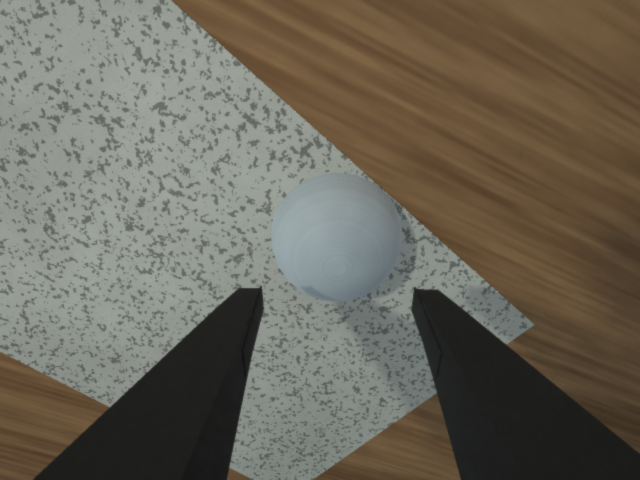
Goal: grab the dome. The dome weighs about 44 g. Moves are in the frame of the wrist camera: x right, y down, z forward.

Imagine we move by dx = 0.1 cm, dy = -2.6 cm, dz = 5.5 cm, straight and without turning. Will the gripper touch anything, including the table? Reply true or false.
true

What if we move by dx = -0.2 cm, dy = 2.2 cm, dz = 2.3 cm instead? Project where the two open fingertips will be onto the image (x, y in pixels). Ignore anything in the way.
(266, 338) and (394, 339)

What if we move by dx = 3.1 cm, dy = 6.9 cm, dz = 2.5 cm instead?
(339, 440) and (466, 441)
